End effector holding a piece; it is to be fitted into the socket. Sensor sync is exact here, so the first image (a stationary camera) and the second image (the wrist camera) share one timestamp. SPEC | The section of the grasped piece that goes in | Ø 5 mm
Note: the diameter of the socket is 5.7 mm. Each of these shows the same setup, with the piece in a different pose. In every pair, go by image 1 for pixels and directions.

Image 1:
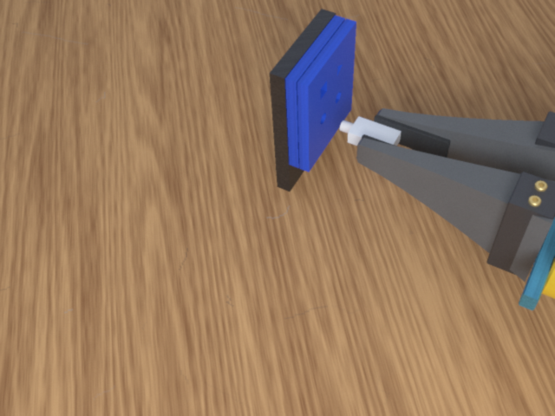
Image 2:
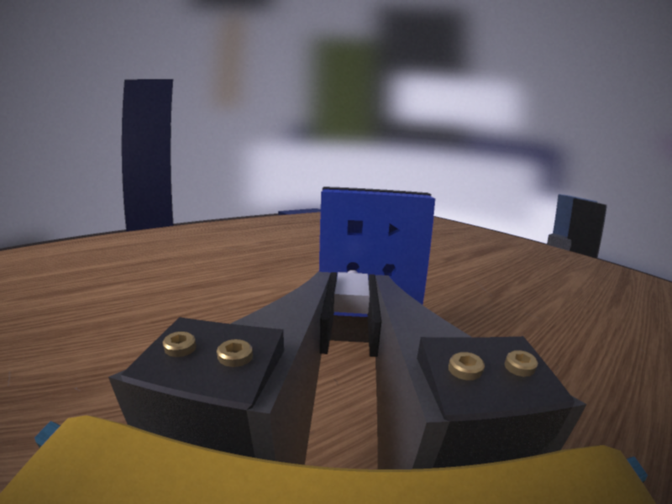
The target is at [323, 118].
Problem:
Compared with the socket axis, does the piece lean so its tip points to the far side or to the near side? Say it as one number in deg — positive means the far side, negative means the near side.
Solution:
0
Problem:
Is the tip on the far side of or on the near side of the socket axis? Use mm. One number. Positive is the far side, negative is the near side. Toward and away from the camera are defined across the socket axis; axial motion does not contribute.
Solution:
0
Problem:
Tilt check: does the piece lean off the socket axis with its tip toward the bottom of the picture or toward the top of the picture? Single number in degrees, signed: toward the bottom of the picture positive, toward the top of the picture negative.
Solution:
0
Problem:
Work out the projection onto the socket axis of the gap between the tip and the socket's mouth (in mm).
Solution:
9

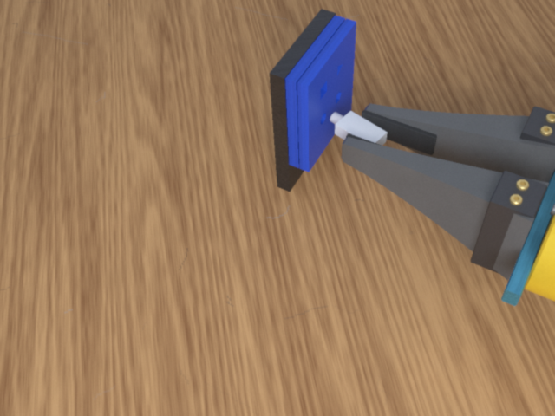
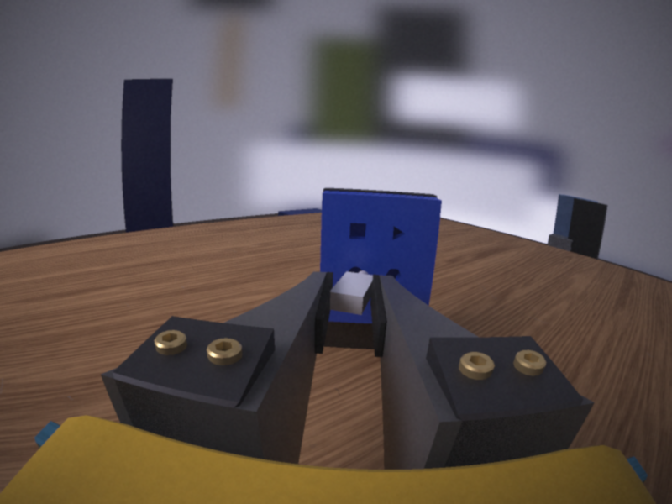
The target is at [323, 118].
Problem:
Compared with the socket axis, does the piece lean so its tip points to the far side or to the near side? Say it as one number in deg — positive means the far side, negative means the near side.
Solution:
+9
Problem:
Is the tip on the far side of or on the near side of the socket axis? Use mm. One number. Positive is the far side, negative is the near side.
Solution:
+2
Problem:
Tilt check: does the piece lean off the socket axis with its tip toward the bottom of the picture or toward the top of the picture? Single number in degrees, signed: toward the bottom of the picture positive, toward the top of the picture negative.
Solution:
-10
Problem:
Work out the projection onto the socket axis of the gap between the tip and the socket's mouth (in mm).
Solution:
4

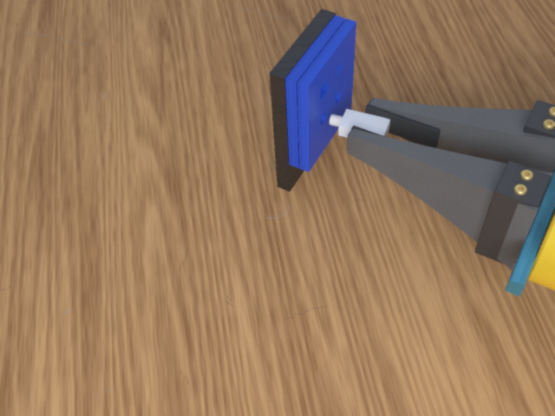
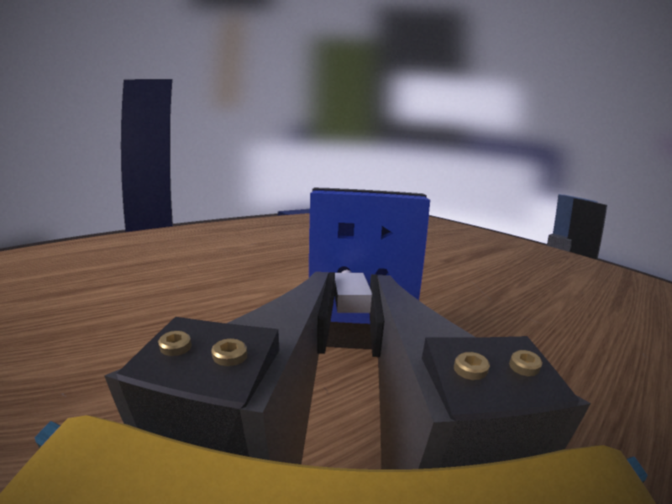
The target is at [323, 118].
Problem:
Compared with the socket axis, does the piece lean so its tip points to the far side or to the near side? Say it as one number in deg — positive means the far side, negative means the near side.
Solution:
-5
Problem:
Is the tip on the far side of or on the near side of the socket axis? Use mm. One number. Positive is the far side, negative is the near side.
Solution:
+1
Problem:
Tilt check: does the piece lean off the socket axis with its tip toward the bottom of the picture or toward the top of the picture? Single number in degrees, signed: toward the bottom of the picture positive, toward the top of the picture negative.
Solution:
+6
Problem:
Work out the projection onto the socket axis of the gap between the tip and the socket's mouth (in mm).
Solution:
3

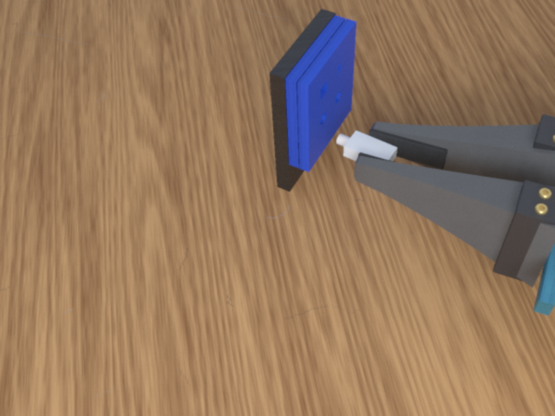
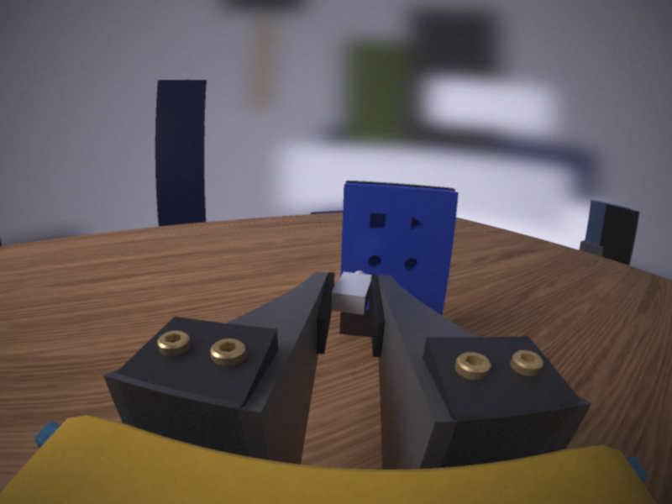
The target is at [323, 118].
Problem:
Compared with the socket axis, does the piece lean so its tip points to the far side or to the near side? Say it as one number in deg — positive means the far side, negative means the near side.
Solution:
+2
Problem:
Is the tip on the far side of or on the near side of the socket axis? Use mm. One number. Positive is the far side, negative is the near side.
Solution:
-1
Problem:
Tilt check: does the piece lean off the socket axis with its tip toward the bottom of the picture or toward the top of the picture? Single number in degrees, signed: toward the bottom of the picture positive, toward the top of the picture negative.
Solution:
-3
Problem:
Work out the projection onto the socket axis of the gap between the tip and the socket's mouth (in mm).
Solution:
11

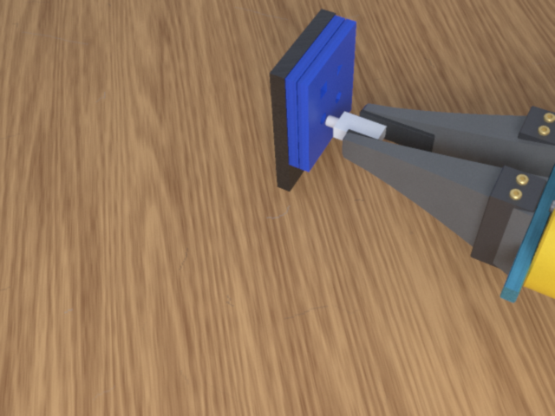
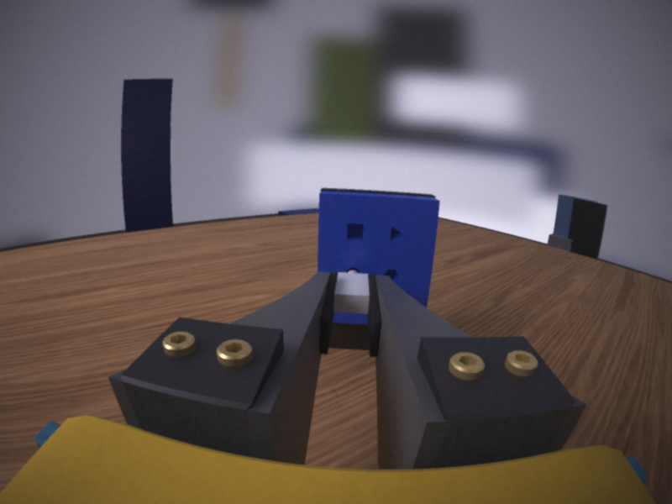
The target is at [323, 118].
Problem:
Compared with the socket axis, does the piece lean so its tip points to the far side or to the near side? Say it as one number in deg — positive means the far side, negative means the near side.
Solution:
0
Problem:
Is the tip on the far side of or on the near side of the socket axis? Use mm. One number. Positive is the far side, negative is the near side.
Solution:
0
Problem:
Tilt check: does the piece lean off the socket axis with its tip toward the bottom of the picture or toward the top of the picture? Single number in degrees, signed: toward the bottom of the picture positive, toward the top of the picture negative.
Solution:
0
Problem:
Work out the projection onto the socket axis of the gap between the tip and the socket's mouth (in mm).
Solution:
2

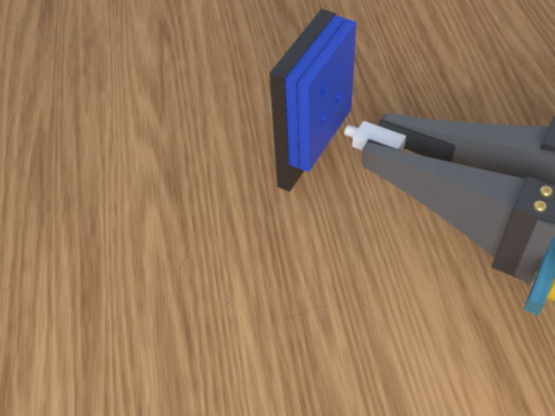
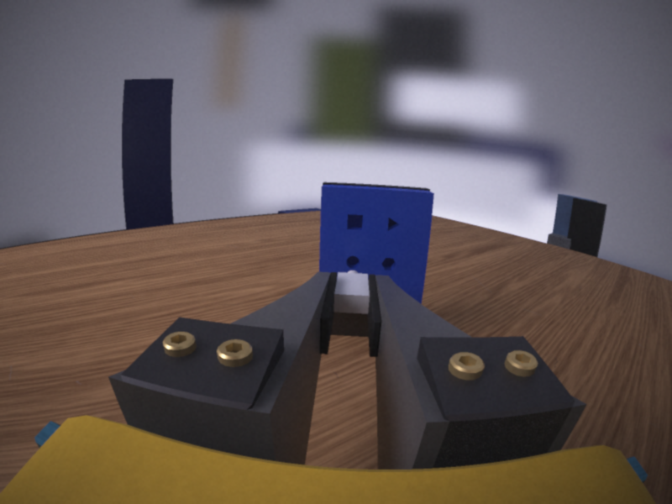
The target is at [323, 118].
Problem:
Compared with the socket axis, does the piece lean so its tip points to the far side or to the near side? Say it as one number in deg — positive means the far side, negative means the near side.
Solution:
0
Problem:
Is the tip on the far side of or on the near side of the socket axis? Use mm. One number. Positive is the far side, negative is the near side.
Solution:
+2
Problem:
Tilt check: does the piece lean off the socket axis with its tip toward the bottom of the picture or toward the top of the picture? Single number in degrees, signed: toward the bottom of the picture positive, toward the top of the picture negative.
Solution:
0
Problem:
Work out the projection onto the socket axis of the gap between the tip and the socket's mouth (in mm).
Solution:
12
